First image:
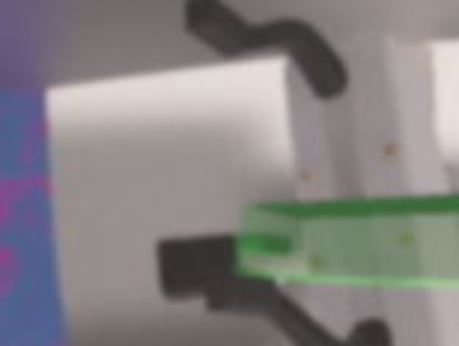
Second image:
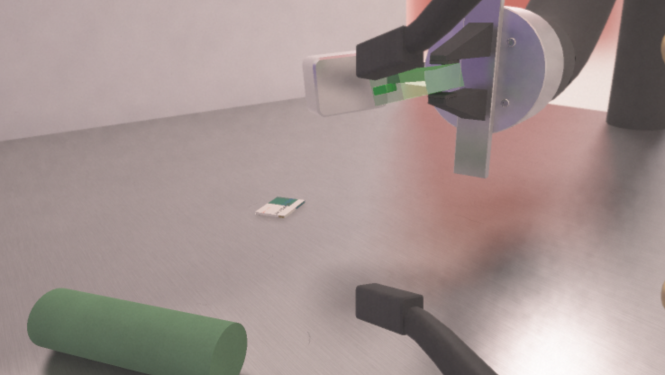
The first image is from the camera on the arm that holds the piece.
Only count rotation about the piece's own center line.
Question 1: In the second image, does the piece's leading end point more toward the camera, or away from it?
Toward
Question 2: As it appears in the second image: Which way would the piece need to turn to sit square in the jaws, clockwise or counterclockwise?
Clockwise
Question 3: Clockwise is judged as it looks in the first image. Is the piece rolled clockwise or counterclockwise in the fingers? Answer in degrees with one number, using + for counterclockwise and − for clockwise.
-16
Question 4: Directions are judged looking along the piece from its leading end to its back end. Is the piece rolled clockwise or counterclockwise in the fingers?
Counterclockwise
